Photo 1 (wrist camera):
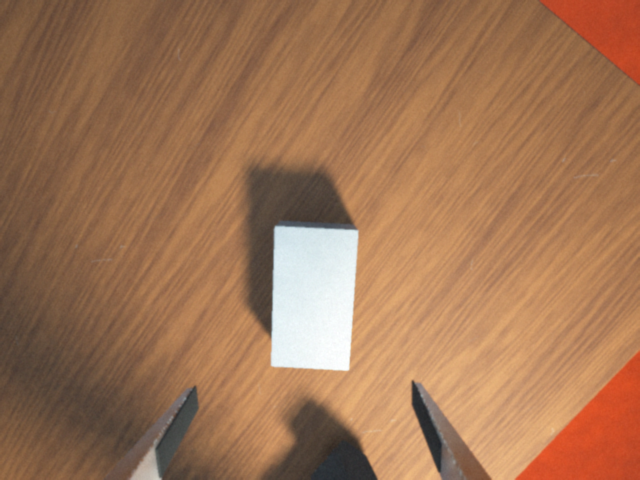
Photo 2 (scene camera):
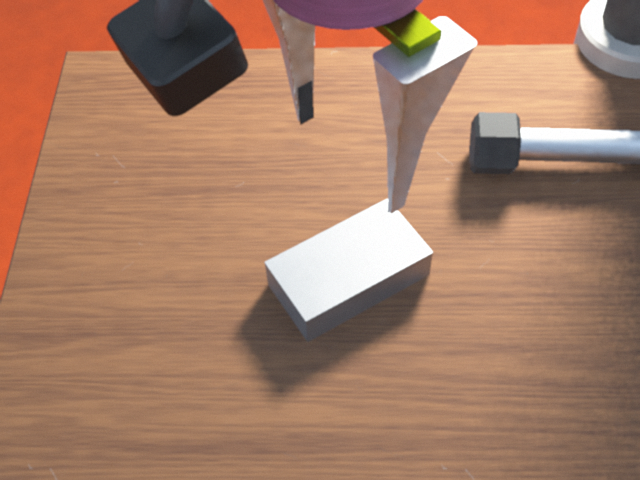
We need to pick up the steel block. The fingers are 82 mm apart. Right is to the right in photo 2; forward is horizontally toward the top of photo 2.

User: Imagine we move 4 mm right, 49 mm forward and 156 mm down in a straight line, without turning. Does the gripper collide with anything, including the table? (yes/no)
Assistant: yes
